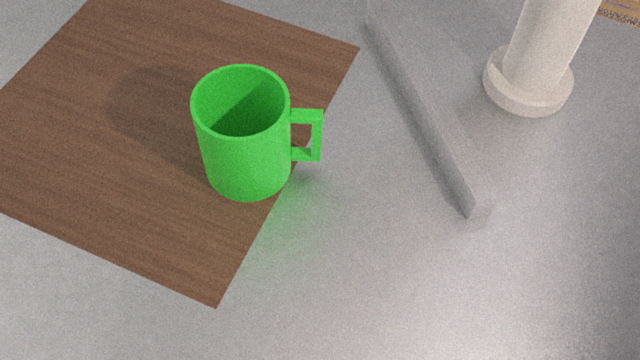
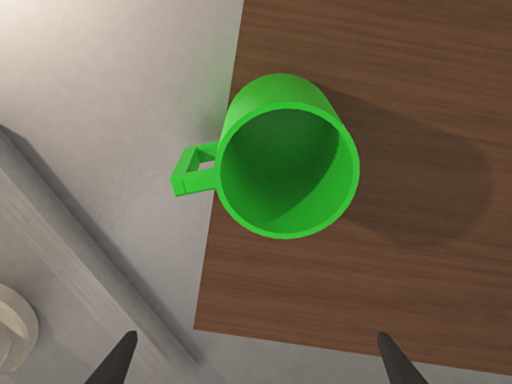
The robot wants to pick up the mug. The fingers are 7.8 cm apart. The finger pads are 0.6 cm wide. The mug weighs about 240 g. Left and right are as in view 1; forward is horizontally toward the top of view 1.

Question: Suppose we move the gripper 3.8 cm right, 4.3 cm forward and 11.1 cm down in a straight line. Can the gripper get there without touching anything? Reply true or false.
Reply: true
